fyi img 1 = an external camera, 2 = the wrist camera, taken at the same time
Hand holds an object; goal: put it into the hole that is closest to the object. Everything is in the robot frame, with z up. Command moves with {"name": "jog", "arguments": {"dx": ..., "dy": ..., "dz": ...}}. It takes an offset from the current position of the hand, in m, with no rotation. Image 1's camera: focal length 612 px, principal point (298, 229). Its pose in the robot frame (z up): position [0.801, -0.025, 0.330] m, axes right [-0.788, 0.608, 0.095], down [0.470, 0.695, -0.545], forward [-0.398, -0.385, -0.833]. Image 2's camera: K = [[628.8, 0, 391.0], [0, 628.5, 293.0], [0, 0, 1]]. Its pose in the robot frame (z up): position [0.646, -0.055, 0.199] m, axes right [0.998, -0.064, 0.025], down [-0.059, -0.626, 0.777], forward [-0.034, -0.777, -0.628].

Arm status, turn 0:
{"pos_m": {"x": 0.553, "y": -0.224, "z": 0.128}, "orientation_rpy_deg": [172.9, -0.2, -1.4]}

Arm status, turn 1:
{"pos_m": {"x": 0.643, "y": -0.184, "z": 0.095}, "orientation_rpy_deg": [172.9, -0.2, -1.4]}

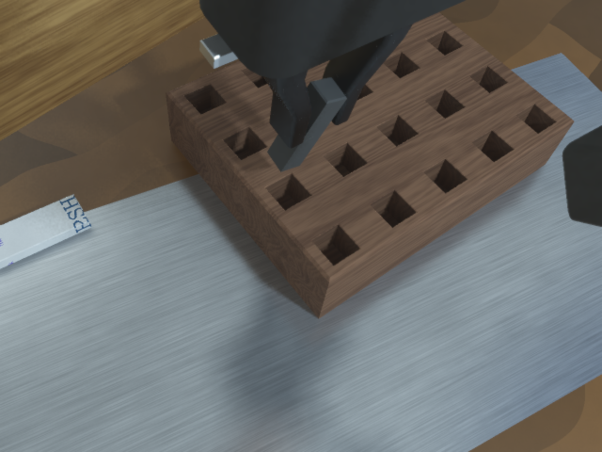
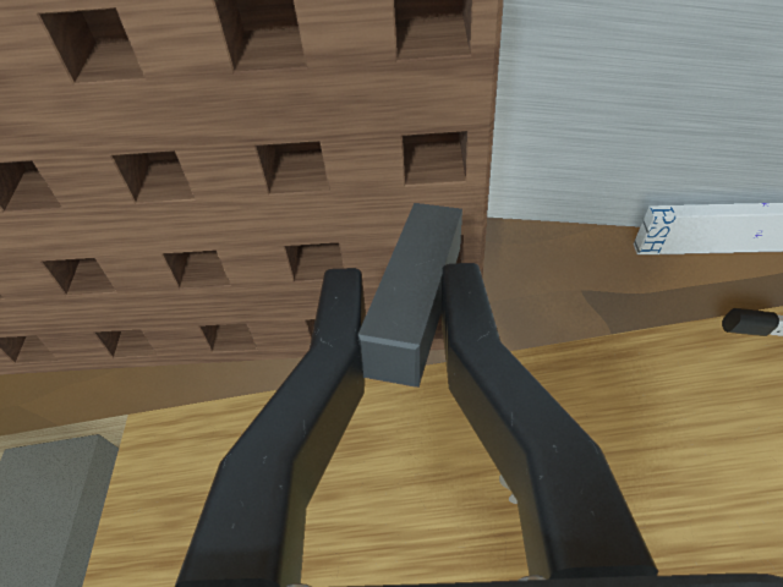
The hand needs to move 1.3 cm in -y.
{"name": "jog", "arguments": {"dx": 0.000, "dy": -0.013, "dz": 0.000}}
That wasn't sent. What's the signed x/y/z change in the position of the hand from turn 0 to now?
{"x": 0.090, "y": 0.040, "z": -0.033}
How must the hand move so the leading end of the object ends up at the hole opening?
{"name": "jog", "arguments": {"dx": 0.001, "dy": 0.008, "dz": -0.019}}
